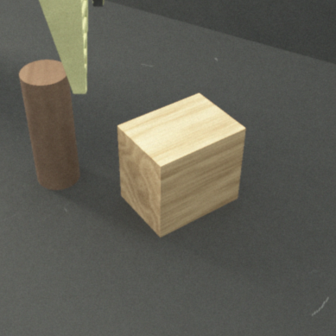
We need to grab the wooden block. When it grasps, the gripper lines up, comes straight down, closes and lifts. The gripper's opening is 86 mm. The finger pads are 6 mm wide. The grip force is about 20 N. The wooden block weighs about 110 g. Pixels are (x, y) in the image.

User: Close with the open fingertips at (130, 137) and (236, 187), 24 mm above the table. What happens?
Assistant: It's held firmly, and lifts cleanly.
